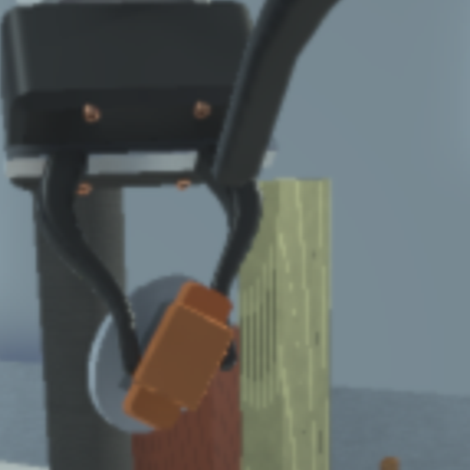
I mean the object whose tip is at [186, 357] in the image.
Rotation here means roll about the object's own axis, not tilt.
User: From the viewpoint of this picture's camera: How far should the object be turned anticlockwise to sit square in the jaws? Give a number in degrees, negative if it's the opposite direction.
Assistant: 30
